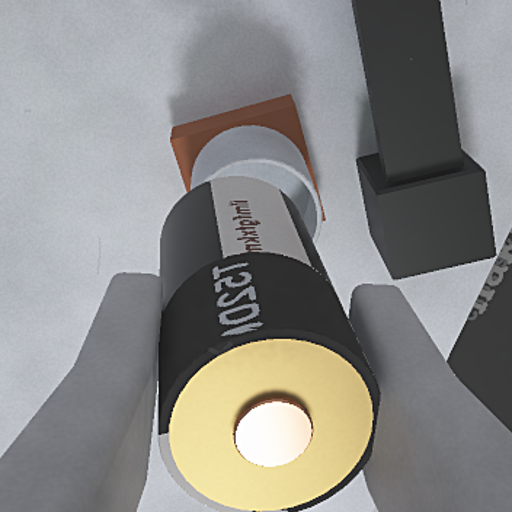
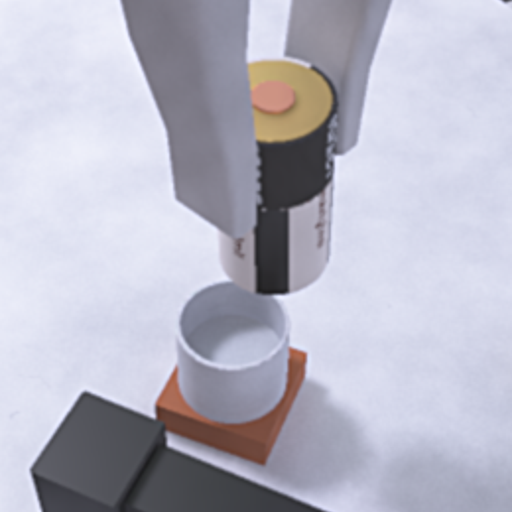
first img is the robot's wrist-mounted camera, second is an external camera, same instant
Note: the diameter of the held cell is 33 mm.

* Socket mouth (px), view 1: (255, 221)
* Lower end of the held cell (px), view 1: (233, 244)
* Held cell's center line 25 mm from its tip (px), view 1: (245, 300)
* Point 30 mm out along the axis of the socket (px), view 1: (263, 272)
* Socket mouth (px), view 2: (232, 322)
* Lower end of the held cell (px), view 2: (273, 252)
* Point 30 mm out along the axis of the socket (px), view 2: (233, 260)
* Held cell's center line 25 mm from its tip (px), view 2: (273, 195)
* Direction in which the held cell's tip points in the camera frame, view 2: [0.02, 0.60, 0.80]
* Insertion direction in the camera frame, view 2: [-0.02, 0.64, 0.77]
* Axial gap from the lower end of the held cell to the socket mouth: 34.2 mm
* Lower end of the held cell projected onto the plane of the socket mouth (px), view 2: (270, 323)
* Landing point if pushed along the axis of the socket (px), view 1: (229, 188)
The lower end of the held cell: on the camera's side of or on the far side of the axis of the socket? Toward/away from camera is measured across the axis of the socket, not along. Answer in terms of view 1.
Camera's side
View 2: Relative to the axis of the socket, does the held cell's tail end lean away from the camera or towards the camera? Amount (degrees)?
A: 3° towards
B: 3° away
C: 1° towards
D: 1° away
A
